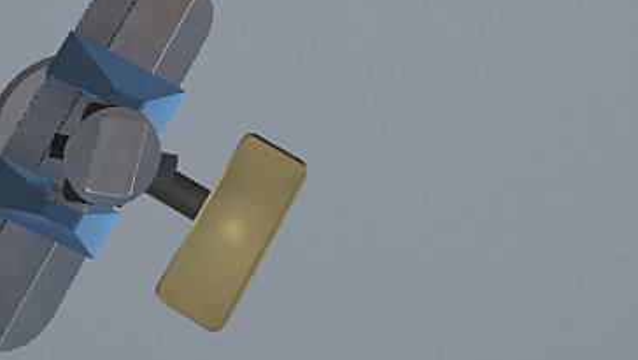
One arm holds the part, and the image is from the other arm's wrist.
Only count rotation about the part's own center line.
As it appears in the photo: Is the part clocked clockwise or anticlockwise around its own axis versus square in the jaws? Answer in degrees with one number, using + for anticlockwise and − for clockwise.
15
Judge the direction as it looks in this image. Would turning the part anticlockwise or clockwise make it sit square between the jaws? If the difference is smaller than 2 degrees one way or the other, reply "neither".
clockwise
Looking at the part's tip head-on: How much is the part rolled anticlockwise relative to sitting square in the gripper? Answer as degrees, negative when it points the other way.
15
